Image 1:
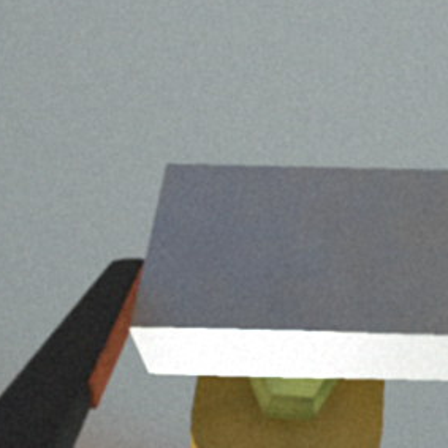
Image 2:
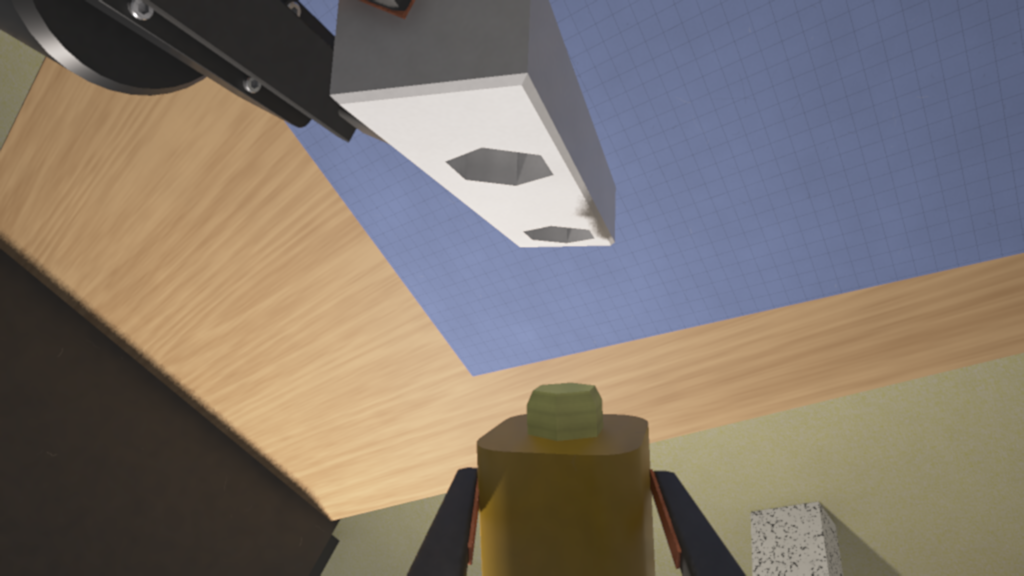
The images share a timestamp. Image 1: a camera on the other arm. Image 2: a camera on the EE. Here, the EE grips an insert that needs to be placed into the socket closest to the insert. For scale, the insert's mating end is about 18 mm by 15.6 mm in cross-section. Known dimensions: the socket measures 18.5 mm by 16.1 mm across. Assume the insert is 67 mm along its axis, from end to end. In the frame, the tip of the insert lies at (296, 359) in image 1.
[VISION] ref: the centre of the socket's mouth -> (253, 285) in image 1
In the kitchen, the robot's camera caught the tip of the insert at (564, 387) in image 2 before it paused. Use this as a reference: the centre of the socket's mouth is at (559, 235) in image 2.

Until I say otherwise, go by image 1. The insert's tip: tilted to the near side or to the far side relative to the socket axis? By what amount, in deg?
5 degrees to the near side
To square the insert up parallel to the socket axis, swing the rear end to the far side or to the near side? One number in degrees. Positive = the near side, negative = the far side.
5
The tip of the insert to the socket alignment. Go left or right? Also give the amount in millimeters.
4.9 mm left
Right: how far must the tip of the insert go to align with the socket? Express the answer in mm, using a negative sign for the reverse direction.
-4.9
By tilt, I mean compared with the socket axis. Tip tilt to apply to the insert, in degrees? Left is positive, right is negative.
+8°
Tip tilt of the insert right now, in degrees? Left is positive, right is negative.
-8°
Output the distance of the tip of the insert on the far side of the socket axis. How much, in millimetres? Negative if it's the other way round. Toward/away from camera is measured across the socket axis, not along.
1.9
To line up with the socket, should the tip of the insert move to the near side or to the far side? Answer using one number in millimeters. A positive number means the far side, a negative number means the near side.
-1.9
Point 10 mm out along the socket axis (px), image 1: (259, 313)
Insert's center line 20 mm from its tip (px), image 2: (568, 476)
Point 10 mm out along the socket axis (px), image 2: (558, 275)
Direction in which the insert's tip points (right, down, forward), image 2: [-0.04, -1.00, 0.01]
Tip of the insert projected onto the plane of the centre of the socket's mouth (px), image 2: (568, 230)
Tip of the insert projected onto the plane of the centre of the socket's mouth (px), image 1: (281, 267)
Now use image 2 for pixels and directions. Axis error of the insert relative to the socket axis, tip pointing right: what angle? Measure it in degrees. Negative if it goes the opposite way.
-4
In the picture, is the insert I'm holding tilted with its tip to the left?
Yes
